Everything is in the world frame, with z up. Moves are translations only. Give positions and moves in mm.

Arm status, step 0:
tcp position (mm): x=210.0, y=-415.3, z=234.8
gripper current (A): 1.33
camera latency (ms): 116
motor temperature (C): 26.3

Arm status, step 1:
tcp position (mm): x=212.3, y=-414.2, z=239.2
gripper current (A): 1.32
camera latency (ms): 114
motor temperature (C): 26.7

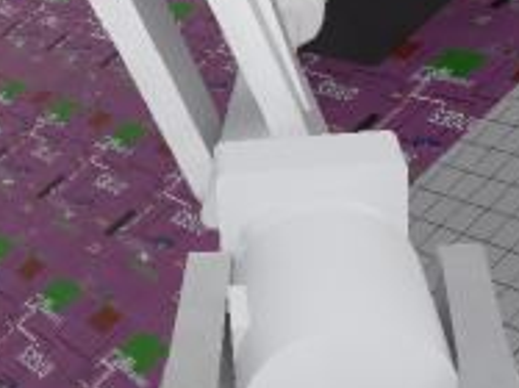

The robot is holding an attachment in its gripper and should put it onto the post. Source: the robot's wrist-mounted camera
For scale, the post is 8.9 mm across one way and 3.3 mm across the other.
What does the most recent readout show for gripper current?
1.32 A

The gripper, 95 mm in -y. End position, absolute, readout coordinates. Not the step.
x=212.3, y=-509.2, z=239.2

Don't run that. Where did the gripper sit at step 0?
x=210.0, y=-415.3, z=234.8
